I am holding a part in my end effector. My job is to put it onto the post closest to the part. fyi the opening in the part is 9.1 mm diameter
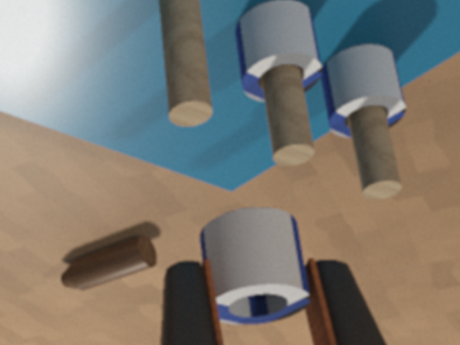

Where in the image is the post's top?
[190, 114]
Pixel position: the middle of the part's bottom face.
[247, 230]
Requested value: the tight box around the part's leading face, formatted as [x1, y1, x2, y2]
[199, 205, 296, 252]
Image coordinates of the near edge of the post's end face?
[188, 101]
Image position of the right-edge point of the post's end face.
[212, 110]
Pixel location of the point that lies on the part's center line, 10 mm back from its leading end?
[255, 285]
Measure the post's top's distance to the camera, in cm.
15.2 cm
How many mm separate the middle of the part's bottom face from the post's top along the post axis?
24.4 mm
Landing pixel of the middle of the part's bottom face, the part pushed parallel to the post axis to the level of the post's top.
[231, 106]
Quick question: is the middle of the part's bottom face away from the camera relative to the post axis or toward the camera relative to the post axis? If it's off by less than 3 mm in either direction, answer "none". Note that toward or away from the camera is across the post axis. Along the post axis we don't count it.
none
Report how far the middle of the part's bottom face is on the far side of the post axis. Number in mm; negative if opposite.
-0.2
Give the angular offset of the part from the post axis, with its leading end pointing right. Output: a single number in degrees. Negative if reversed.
-1
